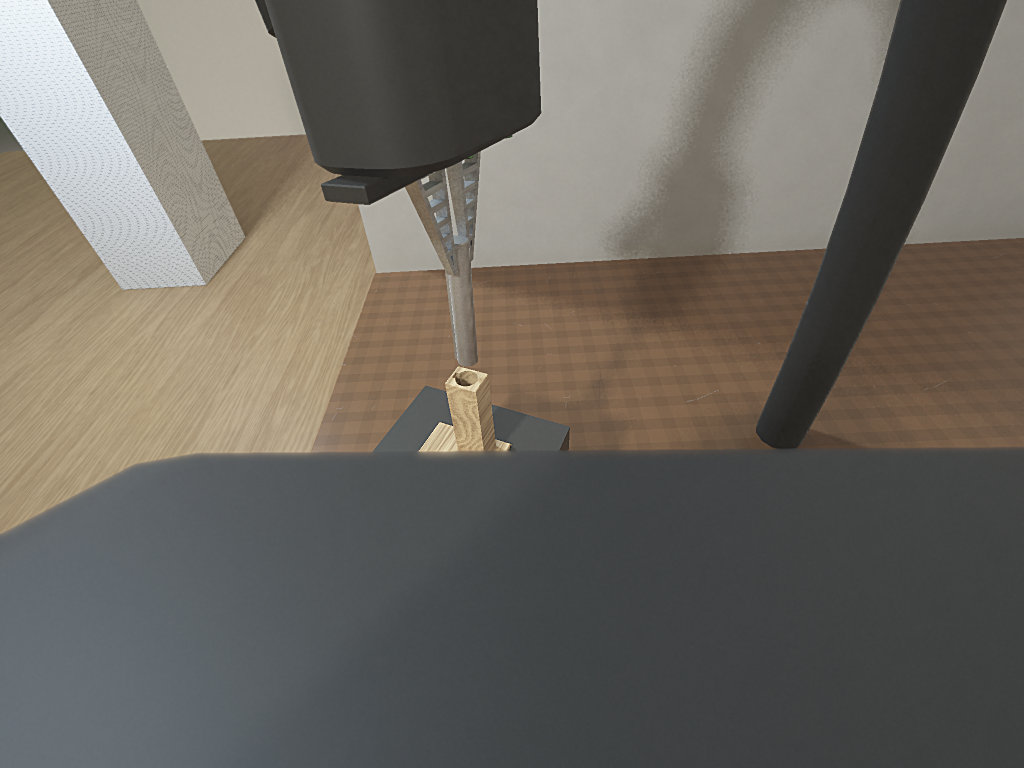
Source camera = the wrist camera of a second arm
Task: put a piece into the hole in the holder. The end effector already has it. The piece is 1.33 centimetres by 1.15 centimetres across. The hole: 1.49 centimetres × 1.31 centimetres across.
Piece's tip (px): [468, 361]

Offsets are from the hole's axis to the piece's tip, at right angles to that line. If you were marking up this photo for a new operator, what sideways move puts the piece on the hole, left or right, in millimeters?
Left, 2.2 mm

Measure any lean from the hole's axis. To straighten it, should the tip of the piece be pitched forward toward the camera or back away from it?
The tip should be pitched back away from the camera.

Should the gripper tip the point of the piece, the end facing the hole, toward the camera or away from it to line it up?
Away from it
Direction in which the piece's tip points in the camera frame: [0.02, 0.77, 0.63]
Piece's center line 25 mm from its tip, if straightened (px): [462, 325]
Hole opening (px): [466, 378]

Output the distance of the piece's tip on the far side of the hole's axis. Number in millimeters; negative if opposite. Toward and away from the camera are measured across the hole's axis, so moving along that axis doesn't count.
+5.0

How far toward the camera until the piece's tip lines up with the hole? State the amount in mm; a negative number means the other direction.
+5.0

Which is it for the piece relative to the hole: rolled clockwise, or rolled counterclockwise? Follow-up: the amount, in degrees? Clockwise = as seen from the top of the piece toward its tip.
Clockwise, 2°
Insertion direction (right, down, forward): [0.05, 0.73, 0.69]
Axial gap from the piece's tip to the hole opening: 8.4 mm
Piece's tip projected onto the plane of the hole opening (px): [469, 372]
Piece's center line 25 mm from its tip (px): [464, 323]
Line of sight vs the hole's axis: 48°
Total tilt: 4°
